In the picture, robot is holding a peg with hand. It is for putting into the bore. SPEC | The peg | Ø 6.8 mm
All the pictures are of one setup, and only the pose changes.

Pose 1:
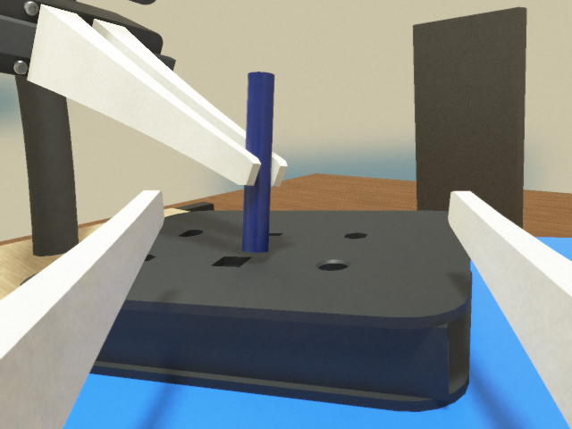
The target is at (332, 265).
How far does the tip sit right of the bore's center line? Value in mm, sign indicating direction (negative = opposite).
-19.0
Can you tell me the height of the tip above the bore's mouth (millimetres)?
2.5 mm

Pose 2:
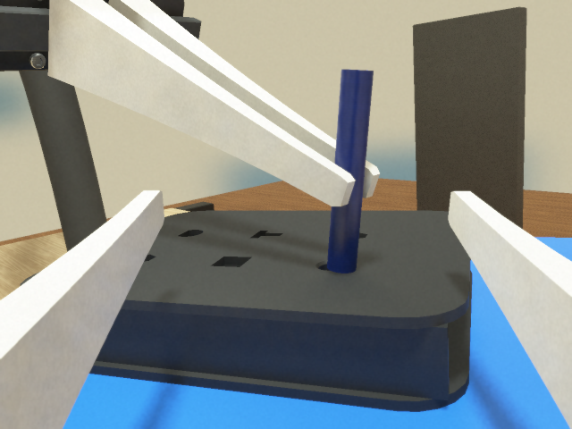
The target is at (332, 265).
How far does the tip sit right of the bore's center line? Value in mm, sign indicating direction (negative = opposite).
2.0
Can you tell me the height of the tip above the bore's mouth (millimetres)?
0.6 mm
